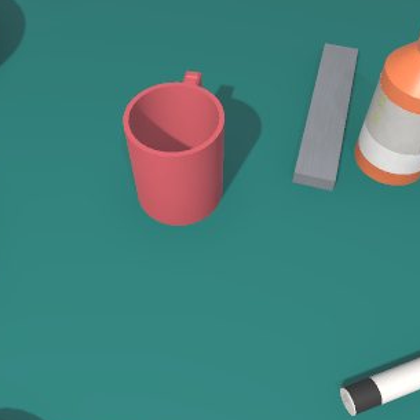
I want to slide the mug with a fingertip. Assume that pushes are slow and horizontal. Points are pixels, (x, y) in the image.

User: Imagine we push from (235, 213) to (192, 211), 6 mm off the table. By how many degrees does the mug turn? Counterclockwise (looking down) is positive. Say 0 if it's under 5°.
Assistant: -18
